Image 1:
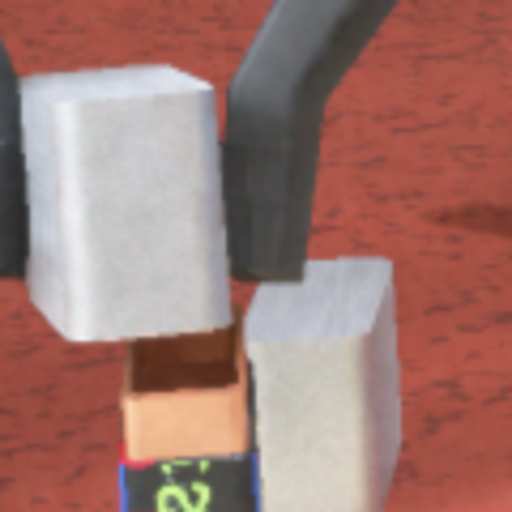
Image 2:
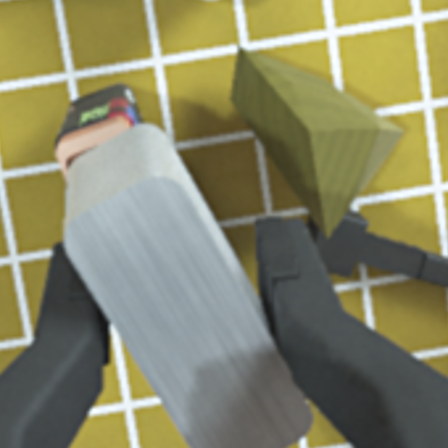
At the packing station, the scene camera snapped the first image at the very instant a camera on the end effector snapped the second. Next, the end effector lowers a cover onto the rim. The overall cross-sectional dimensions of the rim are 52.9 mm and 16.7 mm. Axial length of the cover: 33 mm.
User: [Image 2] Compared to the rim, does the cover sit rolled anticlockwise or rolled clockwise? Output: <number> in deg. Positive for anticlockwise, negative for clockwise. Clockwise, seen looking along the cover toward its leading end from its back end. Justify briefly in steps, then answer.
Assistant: Across its leading end, its midline runs from (126, 280) to (219, 229)
Matched to the rim, that would run from (123, 274) to (223, 236)
So it's rolled about 9° anticlockwise
Answer: 9
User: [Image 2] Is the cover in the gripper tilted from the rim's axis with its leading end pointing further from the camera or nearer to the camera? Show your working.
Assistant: If it were straight, the cover would be seen about 19° from end-on
It's seen about 25° from end-on
Its back end leans 25 - 19 = 6° further from the camera, so its leading end points nearer to the camera
Answer: Nearer
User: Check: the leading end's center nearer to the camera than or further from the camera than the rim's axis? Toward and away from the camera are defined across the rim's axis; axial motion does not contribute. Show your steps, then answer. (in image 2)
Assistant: Image 2: leading end at (173, 255), rim at (132, 243)
Image 1: leading end at (127, 311), rim at (185, 349)
Let g be the gap along the axis, d the offset away from image 2's camera, and s the offset to the right in image 2
s ≈ 8.5 mm
In image 2 it looks 2.8 mm out along the axis: 0.31 g + 0.95 d - 0.07 s = 2.8
In image 1 it looks 5.9 mm out along the axis: 0.97 g + 0.23 d + 0.07 s = 5.9
Solving: g = 5.0 mm, d = 1.9 mm
Answer: Further
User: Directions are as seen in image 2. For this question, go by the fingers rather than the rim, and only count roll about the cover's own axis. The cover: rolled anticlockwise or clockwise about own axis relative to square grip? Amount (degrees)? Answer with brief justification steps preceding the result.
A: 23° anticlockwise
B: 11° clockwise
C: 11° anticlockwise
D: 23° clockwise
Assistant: Across its leading end, its midline runs from (126, 280) to (219, 229)
Square in the fingers, that would run from (120, 262) to (225, 248)
So it's rolled about 23° anticlockwise
Answer: A
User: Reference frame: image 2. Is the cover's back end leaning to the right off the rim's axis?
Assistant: Yes
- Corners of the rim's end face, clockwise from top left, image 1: (129, 309), (243, 301), (245, 392), (121, 401)
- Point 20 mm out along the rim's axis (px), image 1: (175, 211)
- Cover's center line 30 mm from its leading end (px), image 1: (111, 101)
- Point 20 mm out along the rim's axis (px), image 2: (133, 276)
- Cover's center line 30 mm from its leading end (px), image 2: (191, 326)
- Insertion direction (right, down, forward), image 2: [-0.04, -0.12, 0.99]
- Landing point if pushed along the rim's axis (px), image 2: (172, 247)
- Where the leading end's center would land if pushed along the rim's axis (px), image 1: (130, 346)
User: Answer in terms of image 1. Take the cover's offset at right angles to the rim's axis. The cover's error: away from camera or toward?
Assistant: Away from the camera.
